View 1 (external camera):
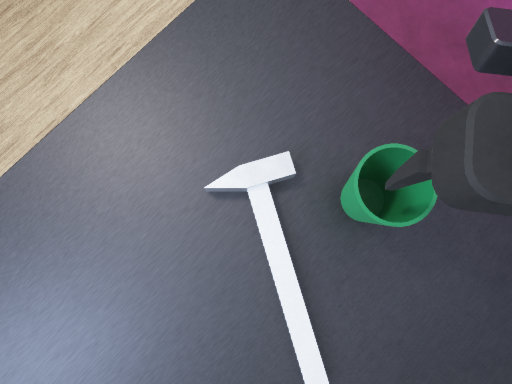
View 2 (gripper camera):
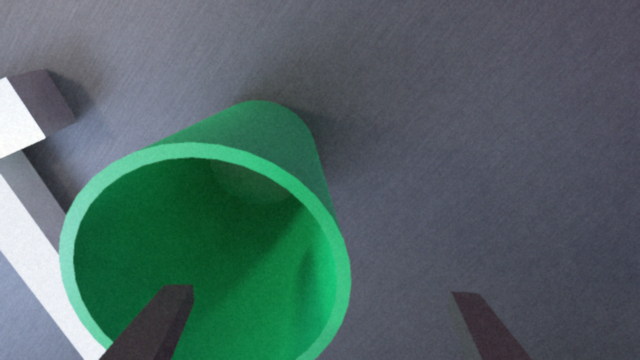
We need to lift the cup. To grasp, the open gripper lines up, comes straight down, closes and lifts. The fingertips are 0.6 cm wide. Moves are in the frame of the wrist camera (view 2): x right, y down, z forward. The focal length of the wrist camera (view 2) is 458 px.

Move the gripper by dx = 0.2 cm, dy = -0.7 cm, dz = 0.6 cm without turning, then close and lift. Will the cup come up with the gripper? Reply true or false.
true

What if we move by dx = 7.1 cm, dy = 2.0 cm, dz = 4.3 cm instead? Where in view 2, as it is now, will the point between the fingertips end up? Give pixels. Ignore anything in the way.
(523, 323)

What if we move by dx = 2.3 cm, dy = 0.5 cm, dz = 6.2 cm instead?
(379, 268)

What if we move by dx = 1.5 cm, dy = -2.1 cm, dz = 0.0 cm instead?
(379, 214)

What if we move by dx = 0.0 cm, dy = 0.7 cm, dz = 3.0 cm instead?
(319, 295)

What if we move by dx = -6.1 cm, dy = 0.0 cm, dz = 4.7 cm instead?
(150, 263)

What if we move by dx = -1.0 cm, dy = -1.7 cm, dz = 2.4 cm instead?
(288, 222)
